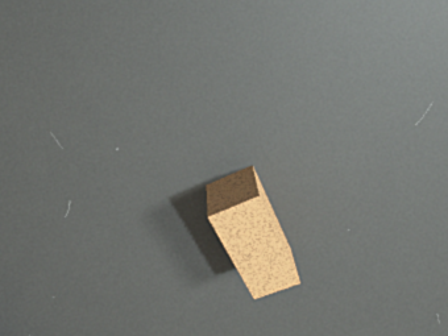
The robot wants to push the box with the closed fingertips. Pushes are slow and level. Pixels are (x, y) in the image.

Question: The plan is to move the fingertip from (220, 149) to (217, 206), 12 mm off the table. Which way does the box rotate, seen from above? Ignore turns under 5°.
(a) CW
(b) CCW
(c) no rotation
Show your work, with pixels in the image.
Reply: In the image, it goes mostly down.
The center of mass is at (253, 234). Projected to the push's height, it's at (252, 228).
The push's line passes left of the center of mass.
Pushing down, left of the center of mass, turns it counterclockwise.
Answer: b
